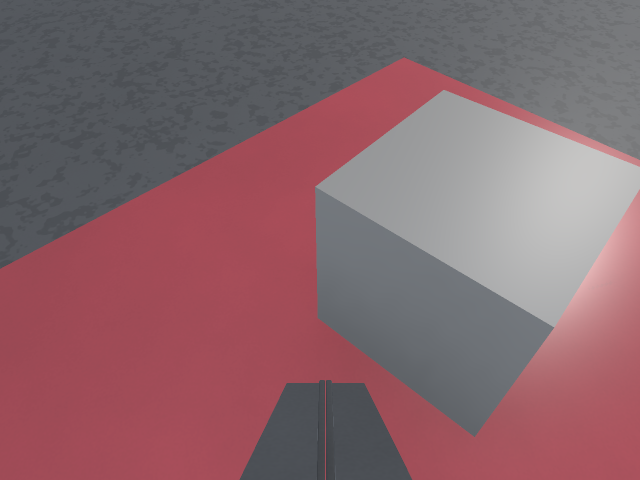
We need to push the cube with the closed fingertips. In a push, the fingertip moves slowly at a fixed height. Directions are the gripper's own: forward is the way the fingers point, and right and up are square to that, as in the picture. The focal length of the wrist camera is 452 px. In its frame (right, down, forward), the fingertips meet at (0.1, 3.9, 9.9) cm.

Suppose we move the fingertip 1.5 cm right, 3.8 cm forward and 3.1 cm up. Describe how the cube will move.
It slides, and turns clockwise by about 35° (seen from above).
